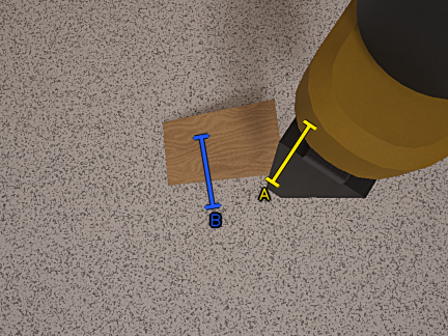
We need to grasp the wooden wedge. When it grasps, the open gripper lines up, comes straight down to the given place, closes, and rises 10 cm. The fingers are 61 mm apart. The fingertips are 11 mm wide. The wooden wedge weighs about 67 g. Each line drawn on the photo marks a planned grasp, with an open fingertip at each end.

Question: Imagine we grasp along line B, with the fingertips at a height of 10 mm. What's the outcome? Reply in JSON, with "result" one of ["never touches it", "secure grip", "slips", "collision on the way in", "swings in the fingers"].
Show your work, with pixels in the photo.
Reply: Open fingertips: (201, 136) and (212, 206)
Way in: a finger hits the wooden wedge at (206, 133).
Answer: {"result": "collision on the way in"}
